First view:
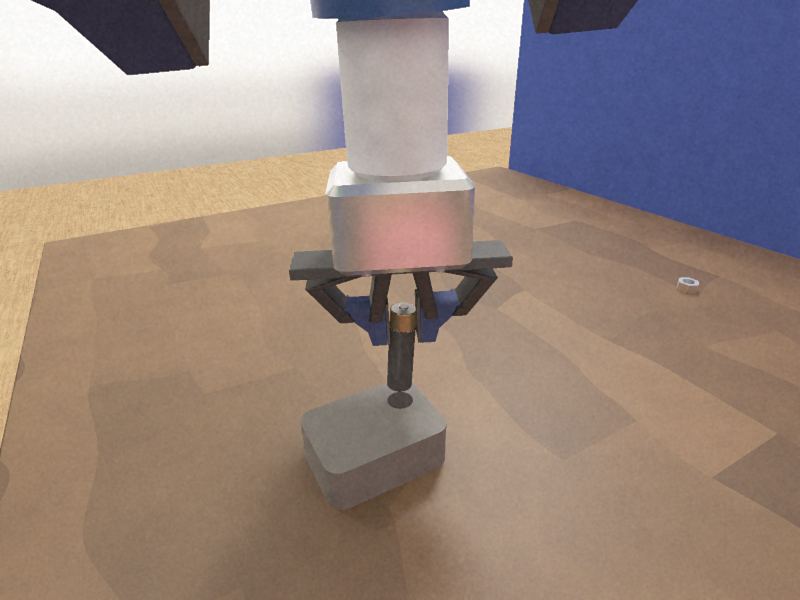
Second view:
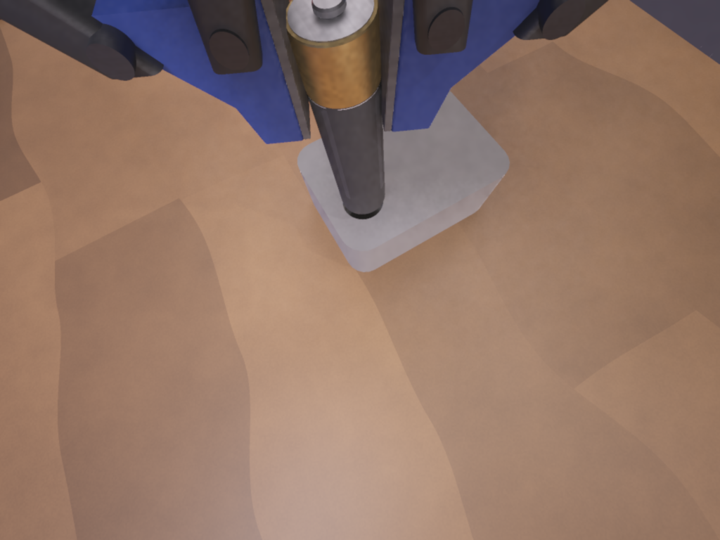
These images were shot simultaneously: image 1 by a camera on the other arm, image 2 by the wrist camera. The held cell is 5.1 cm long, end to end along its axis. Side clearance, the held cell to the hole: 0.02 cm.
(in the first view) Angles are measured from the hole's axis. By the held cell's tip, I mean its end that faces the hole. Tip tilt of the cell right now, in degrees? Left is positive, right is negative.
+3°
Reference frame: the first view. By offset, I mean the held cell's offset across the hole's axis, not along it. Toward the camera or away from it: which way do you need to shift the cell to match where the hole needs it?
Toward
